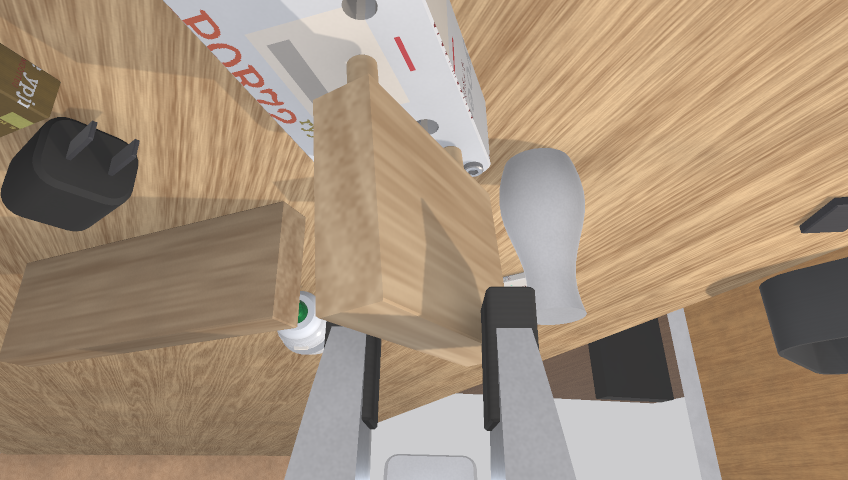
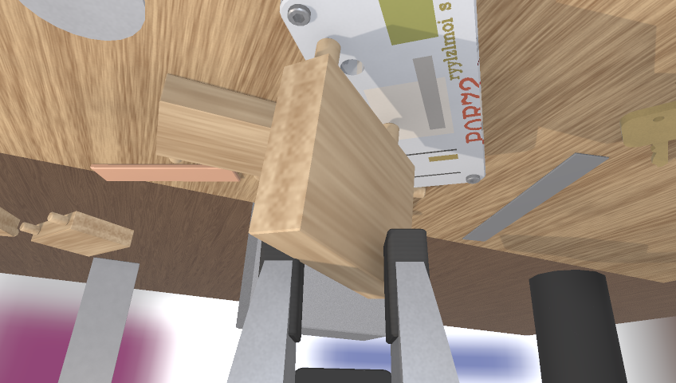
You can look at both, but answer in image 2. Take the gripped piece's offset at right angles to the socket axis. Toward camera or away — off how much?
12.1 mm toward the camera.
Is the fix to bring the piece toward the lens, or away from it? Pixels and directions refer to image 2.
Away from the lens, 12.1 mm.
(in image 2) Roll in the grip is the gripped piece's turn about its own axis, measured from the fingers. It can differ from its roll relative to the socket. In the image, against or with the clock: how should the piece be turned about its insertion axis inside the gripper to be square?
with the clock
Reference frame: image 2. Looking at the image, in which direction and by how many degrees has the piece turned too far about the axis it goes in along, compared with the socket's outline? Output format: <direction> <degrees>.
counterclockwise 11
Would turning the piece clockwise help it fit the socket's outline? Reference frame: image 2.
Yes.
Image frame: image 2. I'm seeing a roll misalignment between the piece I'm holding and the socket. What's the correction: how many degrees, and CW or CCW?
11° CW
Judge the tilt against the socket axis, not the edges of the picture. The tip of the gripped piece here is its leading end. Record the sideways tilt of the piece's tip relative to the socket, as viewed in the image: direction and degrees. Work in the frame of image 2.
Right, 4°
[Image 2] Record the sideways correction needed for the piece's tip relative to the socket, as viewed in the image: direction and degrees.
Left, 4°
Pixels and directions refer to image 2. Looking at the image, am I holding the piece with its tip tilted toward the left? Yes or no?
No
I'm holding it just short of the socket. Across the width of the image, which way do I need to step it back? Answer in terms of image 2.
To the right.
